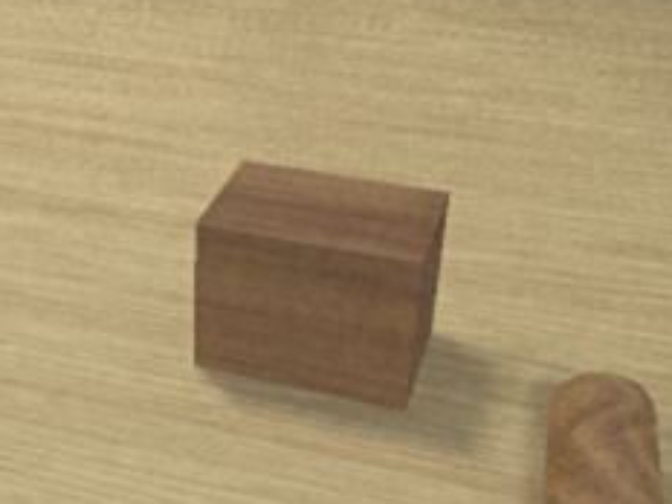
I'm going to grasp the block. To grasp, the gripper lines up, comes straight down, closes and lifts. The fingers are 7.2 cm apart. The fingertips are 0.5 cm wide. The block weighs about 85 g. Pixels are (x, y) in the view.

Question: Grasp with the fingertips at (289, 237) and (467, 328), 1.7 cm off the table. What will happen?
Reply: It slips out as the fingers close.
